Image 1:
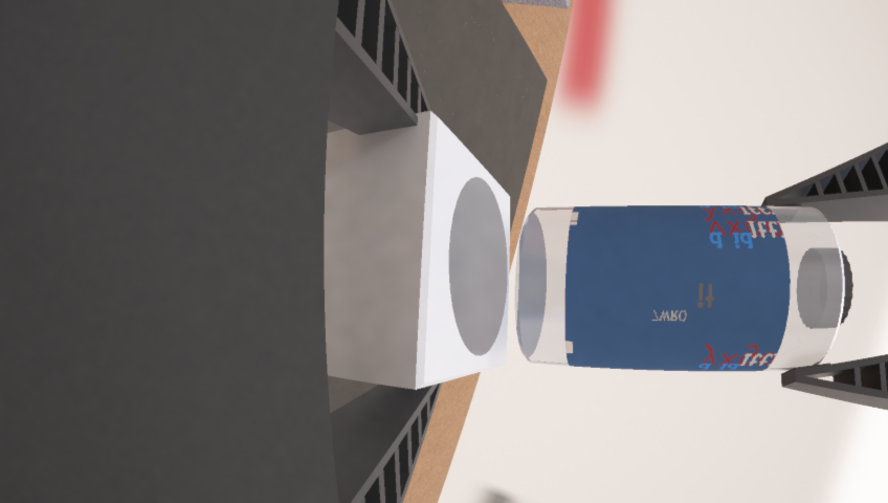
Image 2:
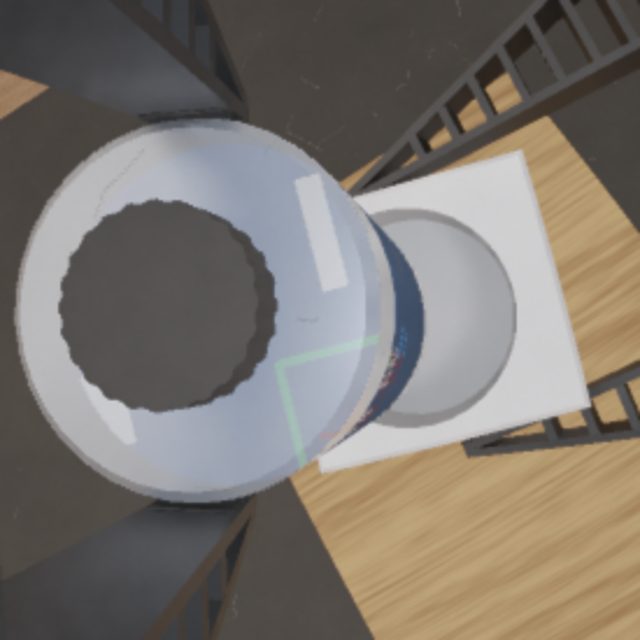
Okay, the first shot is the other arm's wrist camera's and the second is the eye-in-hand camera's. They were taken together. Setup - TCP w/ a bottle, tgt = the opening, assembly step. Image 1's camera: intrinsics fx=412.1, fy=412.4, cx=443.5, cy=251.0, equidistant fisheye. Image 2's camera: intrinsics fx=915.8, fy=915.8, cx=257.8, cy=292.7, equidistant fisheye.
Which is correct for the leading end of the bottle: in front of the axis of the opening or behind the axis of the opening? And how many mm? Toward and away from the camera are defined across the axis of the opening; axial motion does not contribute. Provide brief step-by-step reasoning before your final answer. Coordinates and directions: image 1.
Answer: Leading end at x=533, y=285, opening at x=484, y=266
Gap along the axis ≈ 13.1 mm
Pushed straight in, it lands at x=501, y=285
Its miss has a component of 17.3 px away from the viewer
Scale that way ≈ 0.79 px/mm
Offset = 17.3 / 0.79 = 21.9 mm
So: 21.9 mm behind
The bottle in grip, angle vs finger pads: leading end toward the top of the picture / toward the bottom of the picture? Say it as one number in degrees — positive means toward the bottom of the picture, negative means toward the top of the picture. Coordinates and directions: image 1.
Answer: -4
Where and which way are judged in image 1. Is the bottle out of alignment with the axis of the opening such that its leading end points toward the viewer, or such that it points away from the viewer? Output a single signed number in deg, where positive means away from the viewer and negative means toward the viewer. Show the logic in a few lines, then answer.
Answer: If it were straight, the bottle would be seen about 78° from end-on
It's seen about 78° from end-on
Its back end leans 78 - 78 = 0°
So: 0
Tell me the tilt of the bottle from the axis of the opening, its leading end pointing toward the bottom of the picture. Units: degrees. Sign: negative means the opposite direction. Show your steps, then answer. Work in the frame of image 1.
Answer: Leading end at x=533, y=285
50 mm back along its center line: x=661, y=288
If it were straight, that would be at x=661, y=283
The difference has a component of 4.7 px toward the bottom of the picture
At about 2.7 px/mm, that's 4.7 / 2.7 = 1.7 mm
Its back end leans asin(1.7 / 50) = 2° that way, so its leading end points toward the top of the picture
So: -2
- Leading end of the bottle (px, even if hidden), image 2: x=317, y=324
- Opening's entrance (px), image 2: x=406, y=318
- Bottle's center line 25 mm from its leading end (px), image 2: x=299, y=321
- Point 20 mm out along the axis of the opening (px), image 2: x=399, y=319
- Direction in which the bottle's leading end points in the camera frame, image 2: [0.25, 0.05, 0.97]
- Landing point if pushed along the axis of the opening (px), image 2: x=326, y=323
